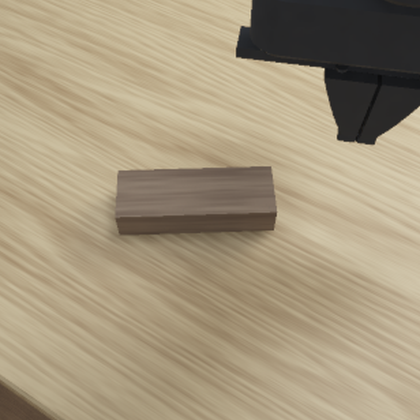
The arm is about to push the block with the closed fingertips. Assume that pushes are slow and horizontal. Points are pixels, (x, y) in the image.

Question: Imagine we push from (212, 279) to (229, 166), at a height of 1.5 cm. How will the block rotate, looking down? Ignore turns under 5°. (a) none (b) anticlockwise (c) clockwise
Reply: b
